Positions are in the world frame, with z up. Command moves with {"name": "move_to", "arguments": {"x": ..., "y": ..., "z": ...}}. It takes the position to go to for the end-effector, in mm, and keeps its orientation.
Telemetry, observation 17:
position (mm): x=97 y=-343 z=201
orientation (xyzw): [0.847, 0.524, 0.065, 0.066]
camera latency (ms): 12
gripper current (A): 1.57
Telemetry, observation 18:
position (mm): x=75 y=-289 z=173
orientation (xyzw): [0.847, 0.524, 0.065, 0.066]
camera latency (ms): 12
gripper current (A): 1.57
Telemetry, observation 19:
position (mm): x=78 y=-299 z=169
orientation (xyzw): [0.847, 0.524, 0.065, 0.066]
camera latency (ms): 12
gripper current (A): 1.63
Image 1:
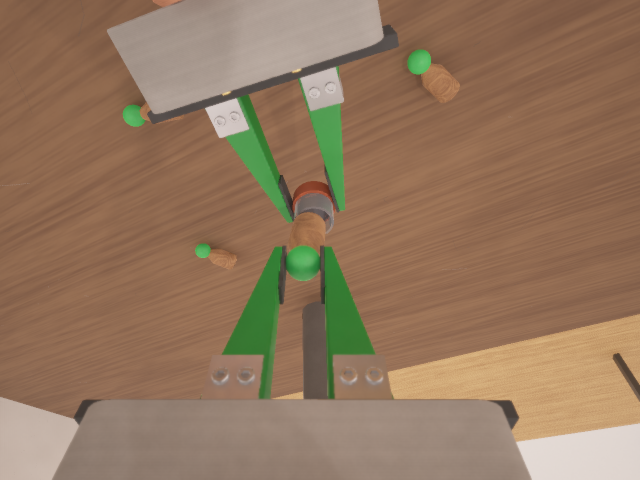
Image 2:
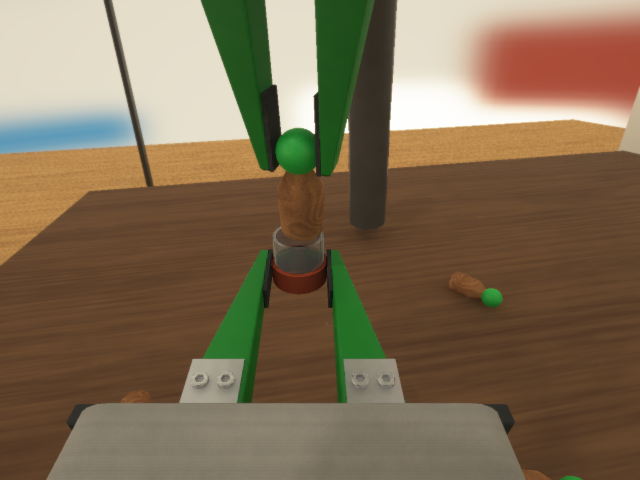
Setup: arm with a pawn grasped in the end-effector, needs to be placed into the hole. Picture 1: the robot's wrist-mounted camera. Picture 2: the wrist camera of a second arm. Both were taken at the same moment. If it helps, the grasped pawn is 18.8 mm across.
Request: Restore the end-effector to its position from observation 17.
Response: {"name": "move_to", "arguments": {"x": 97, "y": -343, "z": 201}}
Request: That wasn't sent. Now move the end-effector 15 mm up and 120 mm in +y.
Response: {"name": "move_to", "arguments": {"x": 78, "y": -179, "z": 184}}
